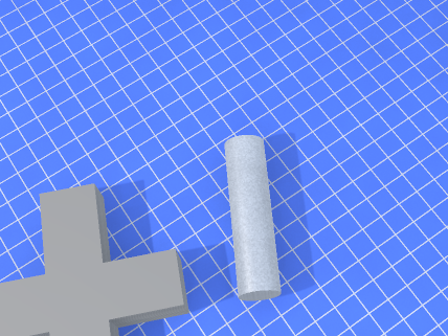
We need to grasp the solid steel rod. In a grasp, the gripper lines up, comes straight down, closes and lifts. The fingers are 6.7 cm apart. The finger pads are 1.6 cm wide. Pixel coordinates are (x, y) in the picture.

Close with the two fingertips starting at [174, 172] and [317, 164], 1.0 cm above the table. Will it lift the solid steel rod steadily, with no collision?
Yes.
